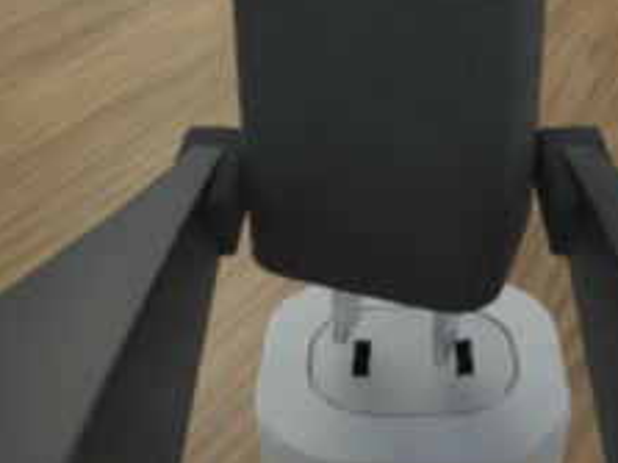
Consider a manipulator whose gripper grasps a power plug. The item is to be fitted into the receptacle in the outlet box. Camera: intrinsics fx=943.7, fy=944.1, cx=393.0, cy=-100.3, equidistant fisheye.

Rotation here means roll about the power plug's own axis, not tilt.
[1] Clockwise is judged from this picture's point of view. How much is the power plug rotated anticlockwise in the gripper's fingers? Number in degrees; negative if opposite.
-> -19

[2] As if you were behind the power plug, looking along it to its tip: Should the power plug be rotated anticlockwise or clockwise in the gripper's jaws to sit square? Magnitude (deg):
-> 19 deg anticlockwise
